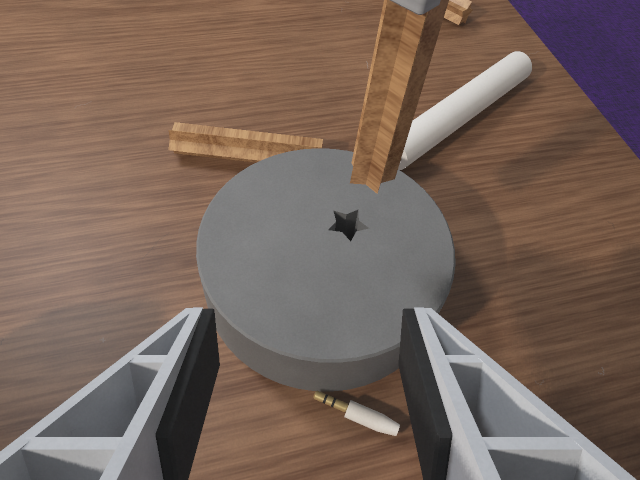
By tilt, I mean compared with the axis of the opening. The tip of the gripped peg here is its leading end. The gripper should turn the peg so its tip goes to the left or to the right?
So the tip goes to the right.
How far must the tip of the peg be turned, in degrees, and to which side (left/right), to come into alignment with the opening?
2 degrees, right
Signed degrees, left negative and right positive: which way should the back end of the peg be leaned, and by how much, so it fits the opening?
-2°
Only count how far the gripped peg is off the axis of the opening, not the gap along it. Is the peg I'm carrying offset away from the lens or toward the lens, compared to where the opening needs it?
It's offset toward the lens.
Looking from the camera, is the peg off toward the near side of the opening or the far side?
Near side
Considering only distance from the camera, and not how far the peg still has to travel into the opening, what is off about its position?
It is too close to the camera
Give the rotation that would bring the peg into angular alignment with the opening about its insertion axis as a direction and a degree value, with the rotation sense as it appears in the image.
clockwise 7 deg
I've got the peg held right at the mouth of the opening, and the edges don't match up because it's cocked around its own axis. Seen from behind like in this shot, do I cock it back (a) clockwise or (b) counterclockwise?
a
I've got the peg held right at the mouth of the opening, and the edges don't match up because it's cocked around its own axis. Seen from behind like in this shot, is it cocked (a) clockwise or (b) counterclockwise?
b
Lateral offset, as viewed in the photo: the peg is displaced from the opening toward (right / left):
Right
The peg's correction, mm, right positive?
-5 mm
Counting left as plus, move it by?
5 mm
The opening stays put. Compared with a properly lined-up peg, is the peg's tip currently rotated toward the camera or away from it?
The tip is rotated 3° toward the camera.
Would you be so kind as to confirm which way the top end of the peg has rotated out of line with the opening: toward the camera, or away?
Away
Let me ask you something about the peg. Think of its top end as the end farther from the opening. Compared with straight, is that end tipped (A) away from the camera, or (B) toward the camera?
A
